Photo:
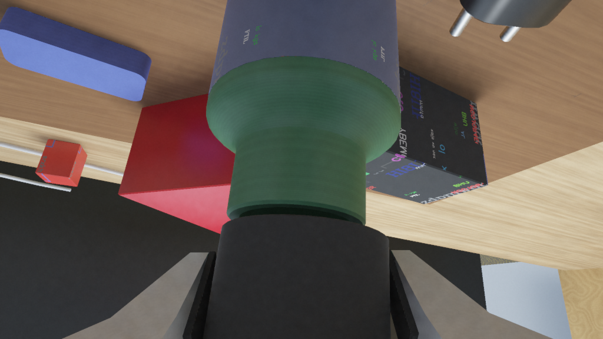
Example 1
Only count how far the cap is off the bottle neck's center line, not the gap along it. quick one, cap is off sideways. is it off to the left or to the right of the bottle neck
to the right
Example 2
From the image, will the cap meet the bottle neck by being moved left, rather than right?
Yes
